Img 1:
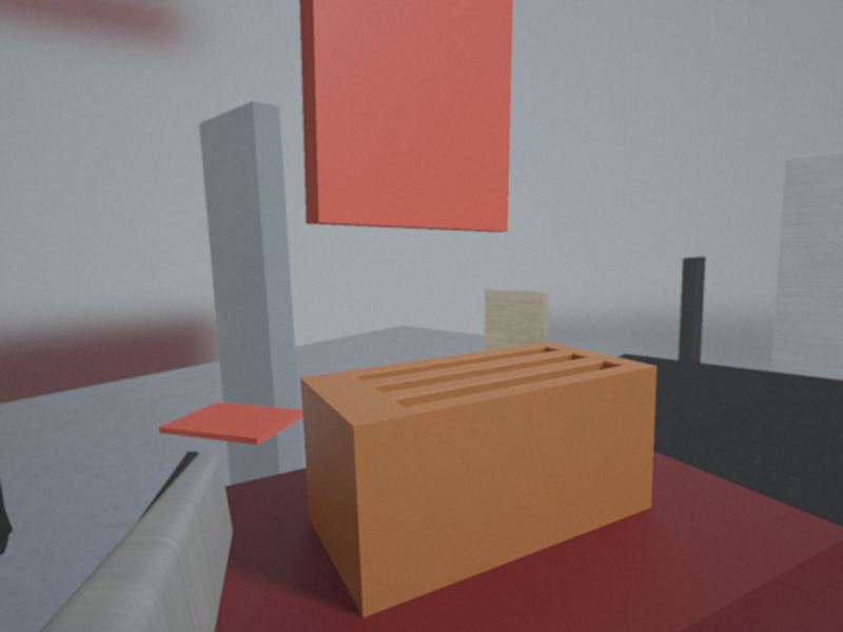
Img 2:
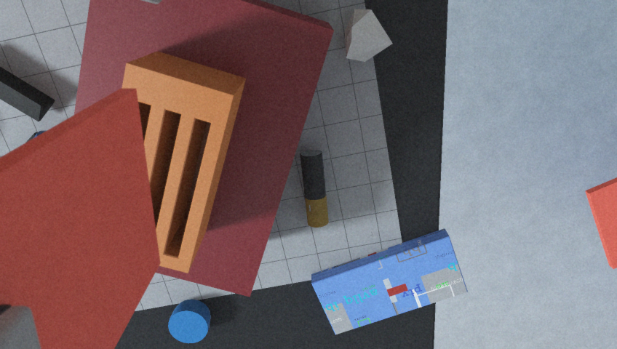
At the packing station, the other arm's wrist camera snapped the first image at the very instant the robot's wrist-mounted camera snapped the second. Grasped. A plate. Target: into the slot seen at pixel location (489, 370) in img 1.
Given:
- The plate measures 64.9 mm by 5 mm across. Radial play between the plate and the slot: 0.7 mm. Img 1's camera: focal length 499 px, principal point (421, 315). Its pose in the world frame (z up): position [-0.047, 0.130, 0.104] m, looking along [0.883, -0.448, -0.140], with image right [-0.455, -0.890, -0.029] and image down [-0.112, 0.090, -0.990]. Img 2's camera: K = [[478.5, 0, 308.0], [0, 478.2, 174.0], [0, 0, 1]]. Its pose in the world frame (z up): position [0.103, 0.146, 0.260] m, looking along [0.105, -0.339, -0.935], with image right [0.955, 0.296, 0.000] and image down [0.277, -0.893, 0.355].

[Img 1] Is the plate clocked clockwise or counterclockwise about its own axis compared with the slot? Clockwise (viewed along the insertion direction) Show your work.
Across its leading end, its midline runs from (312, 223) to (500, 232)
Matched to the slot, that would run from (294, 225) to (525, 231)
So it's rolled about 17° counterclockwise
Answer: counterclockwise

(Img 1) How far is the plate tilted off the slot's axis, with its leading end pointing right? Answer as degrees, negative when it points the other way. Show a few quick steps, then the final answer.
Leading end at (423, 228)
50 mm back along its center line: (423, 17)
If it were straight, that would be at (417, 16)
The difference has a component of 6.0 px right
At about 4.17 px/mm, that's 6.0 / 4.17 = 1.4 mm
Its tail end leans asin(1.4 / 50) = 2° that way, so its leading end points left
Answer: -2

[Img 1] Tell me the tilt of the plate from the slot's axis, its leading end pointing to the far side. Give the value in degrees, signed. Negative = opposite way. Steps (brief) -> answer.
Leading end at (423, 228)
50 mm back along its center line: (423, 17)
If it were straight, that would be at (417, 16)
The difference has a component of 1.3 px to the far side
At about 1.9 px/mm, that's 1.3 / 1.9 = 0.7 mm
Its tail end leans asin(0.7 / 50) = 1° that way, so its leading end points to the near side
Answer: -1

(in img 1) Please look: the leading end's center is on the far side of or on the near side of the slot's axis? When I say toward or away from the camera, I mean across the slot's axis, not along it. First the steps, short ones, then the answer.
Img 1: leading end at (423, 228), slot at (489, 370)
Img 2: leading end at (142, 182), slot at (157, 184)
Let g be the gap along the axis, d the offset away from img 1's camera, and s the offset to the right in img 1
s ≈ -16.8 mm
In img 1 it looks 35.6 mm out along the axis: 0.97 g + 0.25 d + 0.02 s = 35.6
In img 2 it looks -4.5 mm across the axis (right is positive): 0.99 d - 0.14 s = -4.5
Solving: g = 38.8 mm, d = -6.9 mm
Answer: near side
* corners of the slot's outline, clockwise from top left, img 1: (373, 385), (572, 353), (587, 357), (383, 392)
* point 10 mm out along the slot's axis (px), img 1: (489, 334)
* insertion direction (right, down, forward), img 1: [0.03, 0.99, 0.14]
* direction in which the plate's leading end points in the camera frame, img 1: [0.00, 0.99, 0.13]
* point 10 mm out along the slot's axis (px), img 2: (150, 193)
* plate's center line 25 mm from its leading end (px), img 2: (113, 215)
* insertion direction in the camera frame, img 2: [0.00, -0.35, 0.93]
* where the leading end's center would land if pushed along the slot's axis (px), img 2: (172, 147)
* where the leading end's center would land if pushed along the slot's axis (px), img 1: (427, 377)

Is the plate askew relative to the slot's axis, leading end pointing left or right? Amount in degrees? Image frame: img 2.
1° right
